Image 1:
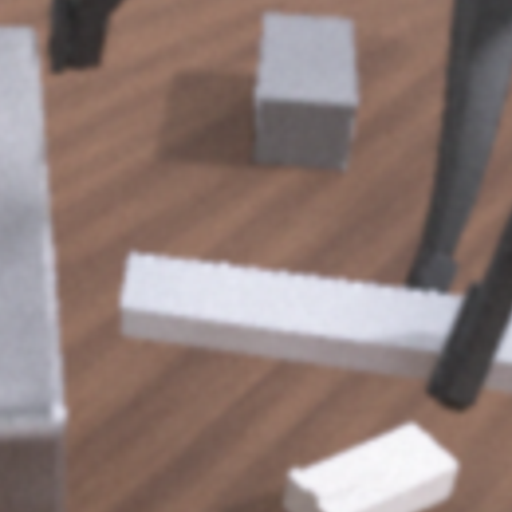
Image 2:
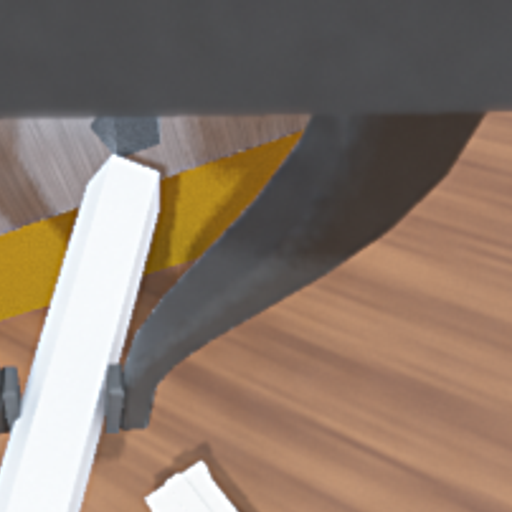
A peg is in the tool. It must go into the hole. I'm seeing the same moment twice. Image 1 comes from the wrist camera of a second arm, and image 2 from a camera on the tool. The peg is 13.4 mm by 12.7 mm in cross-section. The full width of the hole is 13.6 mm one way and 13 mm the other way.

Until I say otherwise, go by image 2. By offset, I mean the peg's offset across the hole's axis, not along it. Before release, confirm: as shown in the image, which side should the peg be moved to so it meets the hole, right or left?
Right
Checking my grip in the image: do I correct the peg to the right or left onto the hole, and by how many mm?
Right, 1 mm
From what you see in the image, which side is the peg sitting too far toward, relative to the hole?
The left
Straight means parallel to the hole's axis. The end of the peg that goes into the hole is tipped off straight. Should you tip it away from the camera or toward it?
away
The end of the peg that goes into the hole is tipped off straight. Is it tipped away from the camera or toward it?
toward
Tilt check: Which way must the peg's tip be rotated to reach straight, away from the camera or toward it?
The tip must be rotated 4° away from the camera.
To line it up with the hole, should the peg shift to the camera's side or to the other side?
the camera's side
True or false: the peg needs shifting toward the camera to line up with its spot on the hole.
True
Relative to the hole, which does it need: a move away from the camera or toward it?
toward
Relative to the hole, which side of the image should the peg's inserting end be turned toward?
Left
